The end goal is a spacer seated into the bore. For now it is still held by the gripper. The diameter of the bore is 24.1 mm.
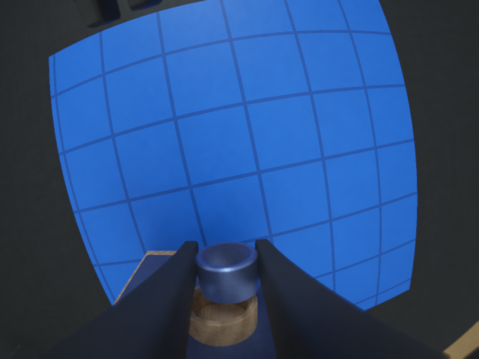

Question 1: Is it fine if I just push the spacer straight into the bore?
No. Swing the spacer's tail end 2° right, pivoting on its leading end. Shift the spacer 4.5 mm left and 1.1 mm to the far side. Then push it straight in.

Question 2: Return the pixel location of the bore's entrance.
(219, 300)

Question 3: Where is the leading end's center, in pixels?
(229, 285)

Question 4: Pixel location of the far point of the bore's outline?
(218, 284)

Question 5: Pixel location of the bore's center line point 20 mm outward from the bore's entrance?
(215, 258)

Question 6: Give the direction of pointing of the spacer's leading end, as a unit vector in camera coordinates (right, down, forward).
[0.08, 0.98, 0.16]

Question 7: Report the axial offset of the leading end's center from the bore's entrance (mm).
7.8 mm

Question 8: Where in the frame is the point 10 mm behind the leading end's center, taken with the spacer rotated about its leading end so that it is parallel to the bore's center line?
(228, 264)

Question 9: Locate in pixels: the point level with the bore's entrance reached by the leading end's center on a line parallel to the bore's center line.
(230, 300)
